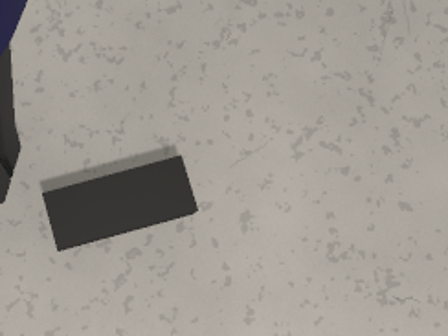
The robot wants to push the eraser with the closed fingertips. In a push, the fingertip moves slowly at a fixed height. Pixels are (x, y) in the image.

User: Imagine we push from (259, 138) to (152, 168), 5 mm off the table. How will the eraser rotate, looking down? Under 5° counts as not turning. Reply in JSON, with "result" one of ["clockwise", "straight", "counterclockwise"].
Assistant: {"result": "counterclockwise"}

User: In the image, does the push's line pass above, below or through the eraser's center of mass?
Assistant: Above it

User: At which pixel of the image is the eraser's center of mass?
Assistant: (119, 203)
